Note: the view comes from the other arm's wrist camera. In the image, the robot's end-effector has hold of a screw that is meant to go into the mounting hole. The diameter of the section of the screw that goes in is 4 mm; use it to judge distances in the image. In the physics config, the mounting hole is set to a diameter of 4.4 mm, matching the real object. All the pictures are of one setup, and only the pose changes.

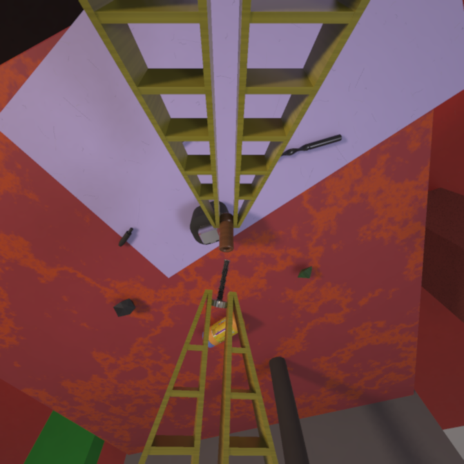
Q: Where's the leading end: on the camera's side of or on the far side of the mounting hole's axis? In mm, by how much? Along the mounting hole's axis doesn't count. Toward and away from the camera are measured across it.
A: far side, 2 mm

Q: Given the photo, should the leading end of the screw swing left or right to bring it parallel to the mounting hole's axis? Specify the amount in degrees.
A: left, 10.5°

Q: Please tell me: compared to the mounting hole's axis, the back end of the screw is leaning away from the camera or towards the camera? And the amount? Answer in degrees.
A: away, 17.0°

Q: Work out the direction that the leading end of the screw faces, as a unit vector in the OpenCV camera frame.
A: [0.19, -0.96, 0.22]

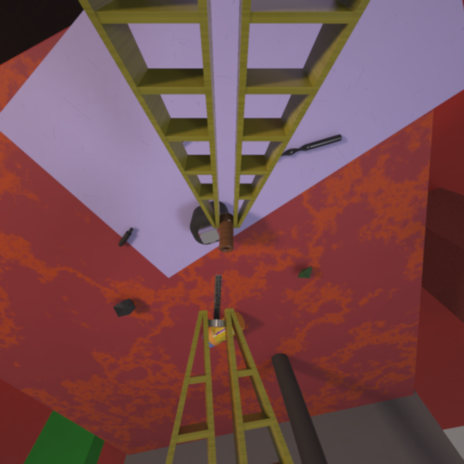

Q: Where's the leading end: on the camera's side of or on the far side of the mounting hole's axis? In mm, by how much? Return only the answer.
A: far side, 1 mm

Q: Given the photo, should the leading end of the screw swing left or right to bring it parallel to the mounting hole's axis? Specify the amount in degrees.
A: left, 1.5°

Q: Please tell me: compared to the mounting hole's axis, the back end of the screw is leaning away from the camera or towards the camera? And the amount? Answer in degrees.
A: away, 4.1°

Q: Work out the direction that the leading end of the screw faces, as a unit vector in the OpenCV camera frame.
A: [0.03, -0.90, 0.44]

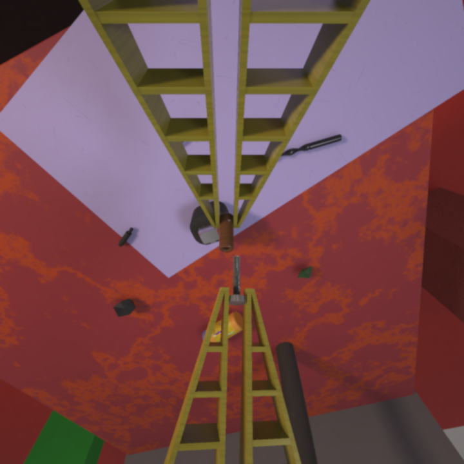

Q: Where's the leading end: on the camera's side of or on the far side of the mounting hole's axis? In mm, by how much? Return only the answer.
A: far side, 1 mm

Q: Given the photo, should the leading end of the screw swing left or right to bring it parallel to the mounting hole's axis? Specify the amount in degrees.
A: left, 1.1°

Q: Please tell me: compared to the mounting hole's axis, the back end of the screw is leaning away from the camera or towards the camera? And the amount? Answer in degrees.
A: towards, 2.7°

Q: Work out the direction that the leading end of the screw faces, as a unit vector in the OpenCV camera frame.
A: [0.02, -0.84, 0.54]
